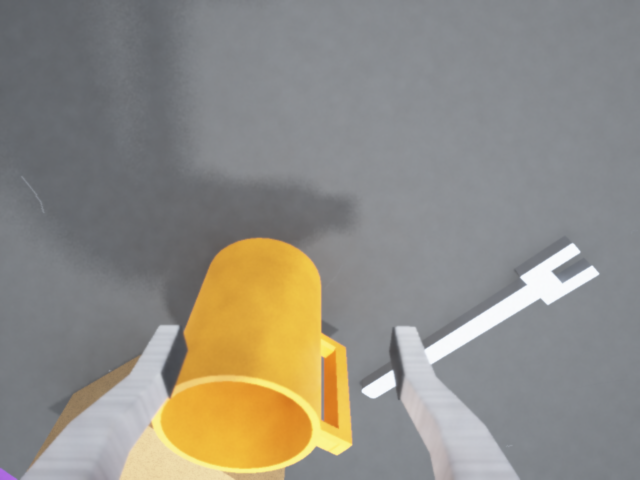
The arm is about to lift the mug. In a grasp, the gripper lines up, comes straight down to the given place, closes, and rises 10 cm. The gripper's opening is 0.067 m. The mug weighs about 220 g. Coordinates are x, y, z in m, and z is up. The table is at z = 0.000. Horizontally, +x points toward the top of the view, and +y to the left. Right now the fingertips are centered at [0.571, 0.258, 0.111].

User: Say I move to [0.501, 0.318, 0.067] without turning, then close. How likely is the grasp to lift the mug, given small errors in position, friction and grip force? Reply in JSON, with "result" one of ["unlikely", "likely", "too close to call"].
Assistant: {"result": "likely"}

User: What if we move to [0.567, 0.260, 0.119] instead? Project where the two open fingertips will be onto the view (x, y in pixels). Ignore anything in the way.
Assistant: [175, 366] and [387, 367]

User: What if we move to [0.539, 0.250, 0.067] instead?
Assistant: [243, 316] and [387, 317]
